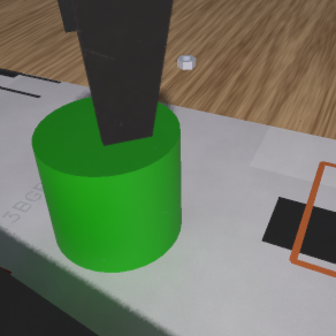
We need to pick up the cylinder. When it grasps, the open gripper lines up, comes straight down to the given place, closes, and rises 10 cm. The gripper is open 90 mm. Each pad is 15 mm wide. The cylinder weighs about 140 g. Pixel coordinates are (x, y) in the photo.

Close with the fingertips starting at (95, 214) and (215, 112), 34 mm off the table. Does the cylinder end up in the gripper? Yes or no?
No
